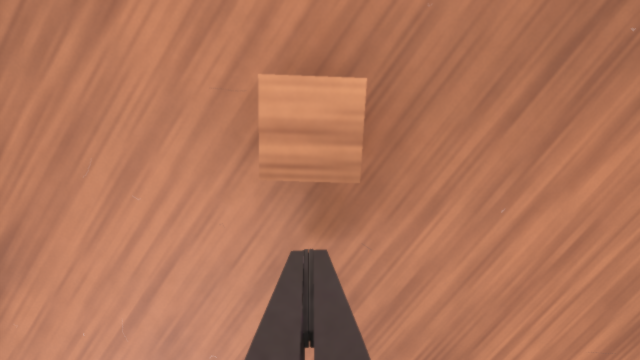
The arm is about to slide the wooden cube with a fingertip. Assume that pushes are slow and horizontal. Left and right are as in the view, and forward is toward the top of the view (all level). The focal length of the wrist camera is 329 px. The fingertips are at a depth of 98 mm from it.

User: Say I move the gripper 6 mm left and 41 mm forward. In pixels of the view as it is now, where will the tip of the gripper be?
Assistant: (286, 118)

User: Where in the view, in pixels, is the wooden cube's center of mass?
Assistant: (311, 126)

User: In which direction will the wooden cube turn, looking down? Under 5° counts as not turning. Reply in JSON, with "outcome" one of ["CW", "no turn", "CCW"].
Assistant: {"outcome": "CW"}
